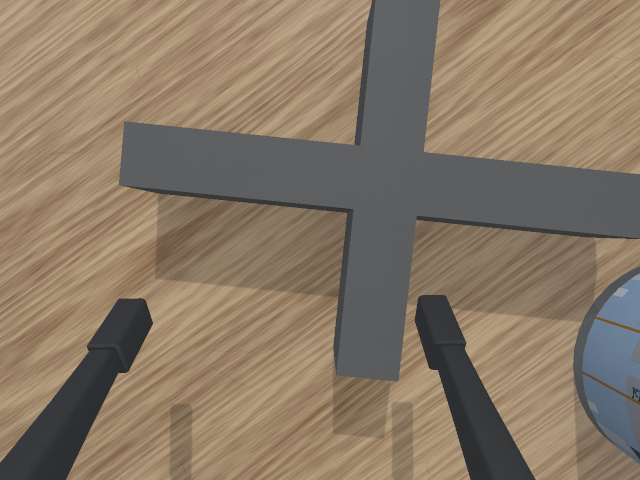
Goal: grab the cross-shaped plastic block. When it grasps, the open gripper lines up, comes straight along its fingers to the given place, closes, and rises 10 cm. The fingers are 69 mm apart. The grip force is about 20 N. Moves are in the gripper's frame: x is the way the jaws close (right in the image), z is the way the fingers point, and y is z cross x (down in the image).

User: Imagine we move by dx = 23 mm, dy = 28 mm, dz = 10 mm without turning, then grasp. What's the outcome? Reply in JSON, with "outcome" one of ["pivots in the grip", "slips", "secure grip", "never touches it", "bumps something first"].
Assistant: {"outcome": "secure grip"}

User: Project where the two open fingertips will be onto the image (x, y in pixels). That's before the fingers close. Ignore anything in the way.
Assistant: (255, 355) and (471, 352)

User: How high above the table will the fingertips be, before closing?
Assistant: 13 mm
